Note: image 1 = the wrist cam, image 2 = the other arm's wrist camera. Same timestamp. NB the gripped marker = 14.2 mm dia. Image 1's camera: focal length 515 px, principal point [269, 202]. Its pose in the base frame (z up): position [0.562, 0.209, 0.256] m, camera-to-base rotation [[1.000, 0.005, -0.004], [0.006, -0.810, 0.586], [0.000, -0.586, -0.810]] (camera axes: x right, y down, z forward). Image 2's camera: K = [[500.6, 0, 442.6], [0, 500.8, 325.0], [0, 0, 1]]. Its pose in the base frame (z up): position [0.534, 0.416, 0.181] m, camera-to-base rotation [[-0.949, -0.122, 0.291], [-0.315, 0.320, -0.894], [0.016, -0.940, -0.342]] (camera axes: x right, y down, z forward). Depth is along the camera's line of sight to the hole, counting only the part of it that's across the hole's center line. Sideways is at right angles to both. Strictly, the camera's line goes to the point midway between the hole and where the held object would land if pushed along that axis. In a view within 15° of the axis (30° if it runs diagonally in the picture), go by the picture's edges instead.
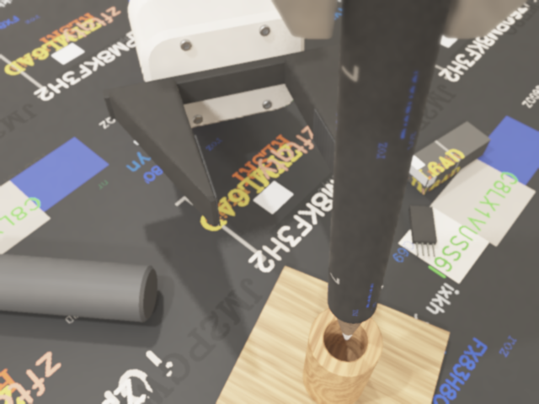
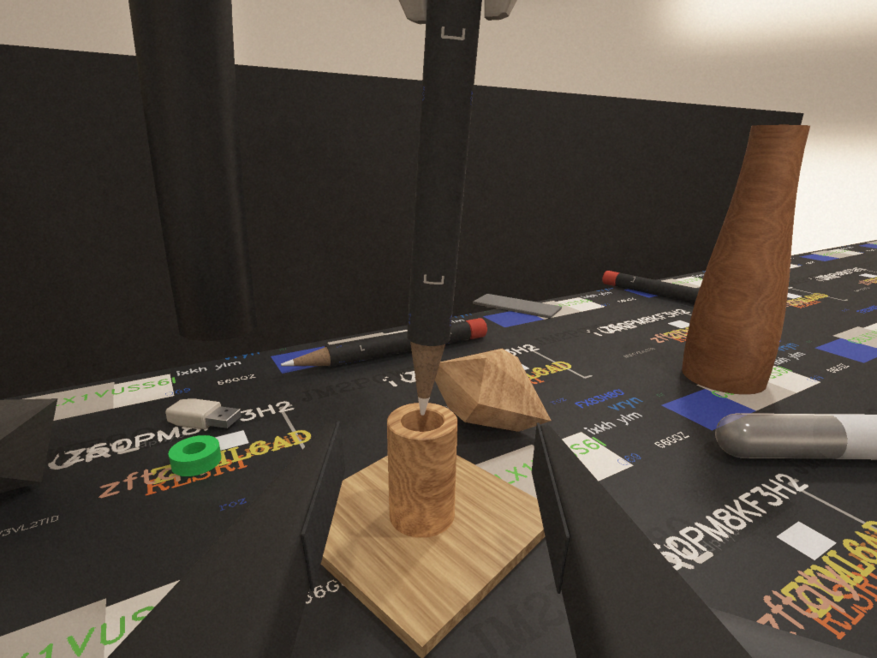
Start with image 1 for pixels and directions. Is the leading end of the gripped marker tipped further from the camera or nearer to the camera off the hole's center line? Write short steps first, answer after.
If it were straight, the gripped marker would be seen about 23° from end-on
It's seen about 21° from end-on
Its upper end leans 23 - 21 = 2° nearer to the camera, so its leading end points further from the camera
=> Further
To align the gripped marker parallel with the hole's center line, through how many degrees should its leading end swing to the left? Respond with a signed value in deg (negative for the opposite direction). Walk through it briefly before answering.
Leading end at [346, 337]
50 mm back along its center line: [357, 264]
If it were straight, that would be at [371, 263]
The difference has a component of 12.7 px to the left
At about 4.07 px/mm, that's 12.7 / 4.07 = 3.1 mm
Its upper end leans asin(3.1 / 50) = 4° that way, so its leading end points to the right
=> 4
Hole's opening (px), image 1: [345, 339]
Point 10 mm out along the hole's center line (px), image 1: [349, 327]
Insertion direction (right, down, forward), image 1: [0.00, 0.59, 0.81]
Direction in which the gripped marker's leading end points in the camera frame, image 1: [0.07, 0.58, 0.81]
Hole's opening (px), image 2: [422, 419]
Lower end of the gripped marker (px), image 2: [422, 413]
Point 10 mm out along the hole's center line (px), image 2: [422, 393]
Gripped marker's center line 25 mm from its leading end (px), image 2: [427, 348]
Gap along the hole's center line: 2.0 mm
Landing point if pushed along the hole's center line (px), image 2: [422, 418]
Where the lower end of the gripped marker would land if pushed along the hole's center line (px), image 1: [346, 339]
